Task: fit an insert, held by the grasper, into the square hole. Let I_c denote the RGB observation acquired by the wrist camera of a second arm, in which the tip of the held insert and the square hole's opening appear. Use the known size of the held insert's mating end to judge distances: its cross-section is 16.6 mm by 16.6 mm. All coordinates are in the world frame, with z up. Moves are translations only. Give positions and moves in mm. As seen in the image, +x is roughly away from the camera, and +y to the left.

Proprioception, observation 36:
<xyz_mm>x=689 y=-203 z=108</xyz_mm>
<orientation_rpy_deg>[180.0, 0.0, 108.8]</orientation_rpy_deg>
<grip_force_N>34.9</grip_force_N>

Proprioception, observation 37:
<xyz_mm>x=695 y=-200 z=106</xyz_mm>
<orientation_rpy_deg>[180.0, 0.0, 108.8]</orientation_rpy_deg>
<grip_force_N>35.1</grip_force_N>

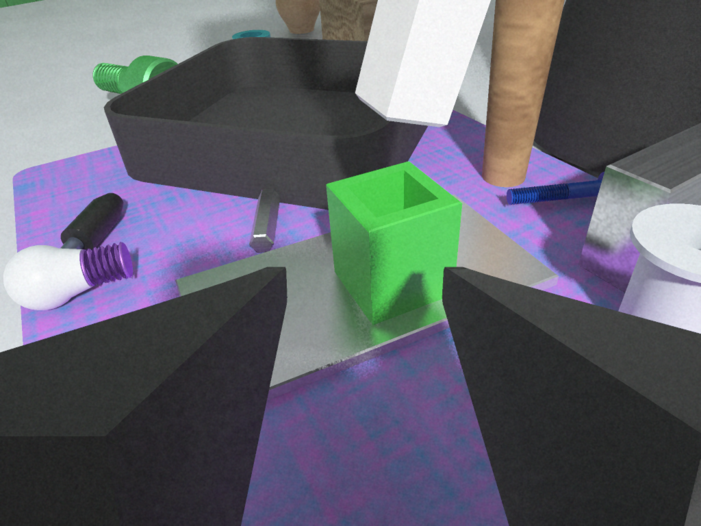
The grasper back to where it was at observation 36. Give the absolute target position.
x=689 y=-203 z=108
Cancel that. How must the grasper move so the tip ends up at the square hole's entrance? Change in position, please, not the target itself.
x=0 y=2 z=-21
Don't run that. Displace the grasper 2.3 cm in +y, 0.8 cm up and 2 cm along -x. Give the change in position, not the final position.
x=-20 y=23 z=8
